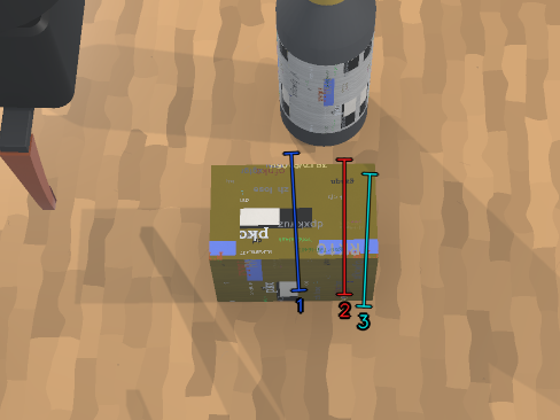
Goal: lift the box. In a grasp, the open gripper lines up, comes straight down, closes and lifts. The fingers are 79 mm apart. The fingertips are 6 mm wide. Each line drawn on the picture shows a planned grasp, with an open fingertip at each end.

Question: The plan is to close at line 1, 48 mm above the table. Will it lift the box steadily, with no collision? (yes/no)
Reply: yes
